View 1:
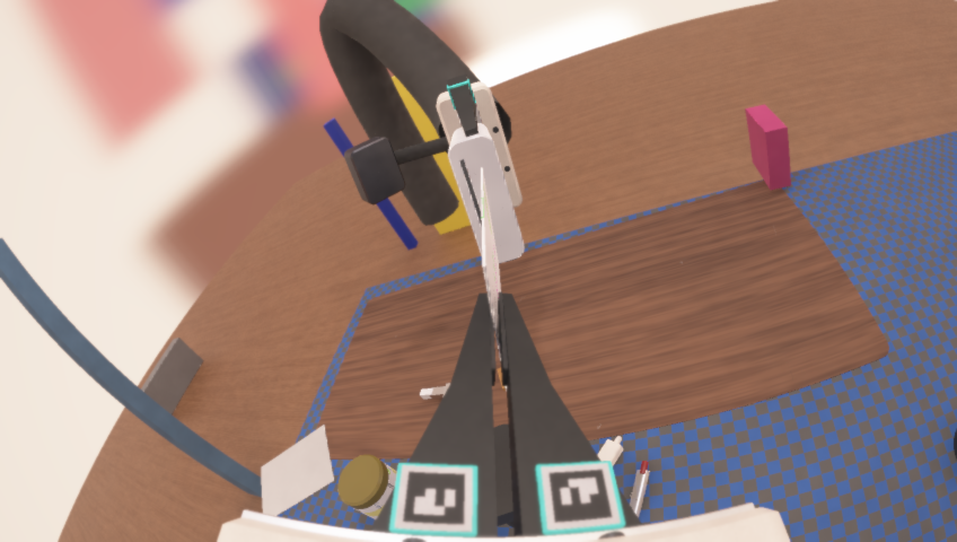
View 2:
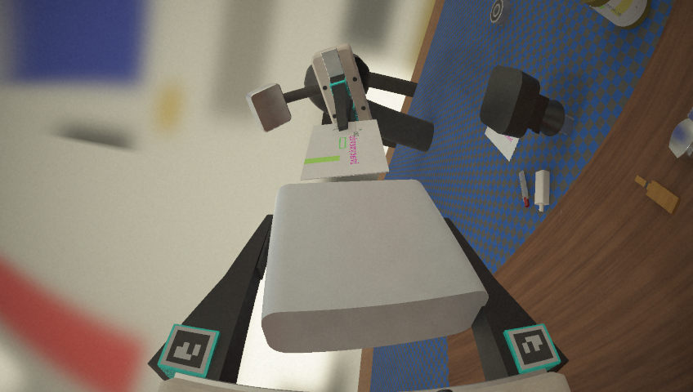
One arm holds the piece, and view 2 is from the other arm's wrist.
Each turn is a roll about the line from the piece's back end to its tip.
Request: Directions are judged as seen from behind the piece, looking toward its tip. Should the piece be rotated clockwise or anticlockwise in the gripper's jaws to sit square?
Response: Clockwise
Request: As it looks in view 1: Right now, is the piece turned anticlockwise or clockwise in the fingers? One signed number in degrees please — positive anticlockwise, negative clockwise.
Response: 10.5
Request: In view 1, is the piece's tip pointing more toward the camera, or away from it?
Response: Away
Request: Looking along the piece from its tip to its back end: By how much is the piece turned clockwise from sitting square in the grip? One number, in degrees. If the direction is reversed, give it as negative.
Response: 10.5
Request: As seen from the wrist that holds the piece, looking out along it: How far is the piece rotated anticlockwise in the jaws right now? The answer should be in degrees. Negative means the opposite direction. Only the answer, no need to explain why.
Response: 10.5
